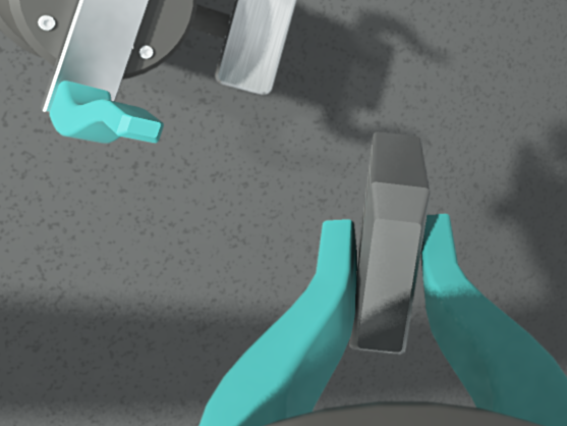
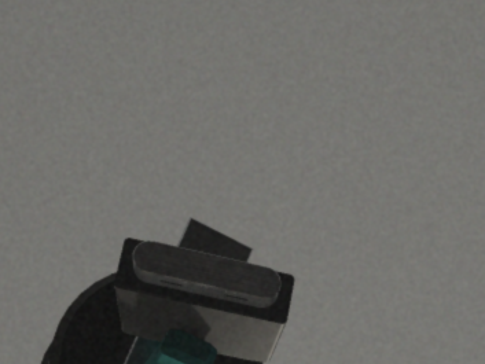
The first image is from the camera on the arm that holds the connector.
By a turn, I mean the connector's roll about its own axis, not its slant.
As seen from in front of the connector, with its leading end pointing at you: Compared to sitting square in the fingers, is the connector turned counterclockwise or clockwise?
Counterclockwise
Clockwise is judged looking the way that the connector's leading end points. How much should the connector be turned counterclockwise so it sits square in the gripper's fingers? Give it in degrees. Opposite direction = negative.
+11
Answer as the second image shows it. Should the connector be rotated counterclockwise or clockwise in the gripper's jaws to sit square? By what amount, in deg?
11° clockwise
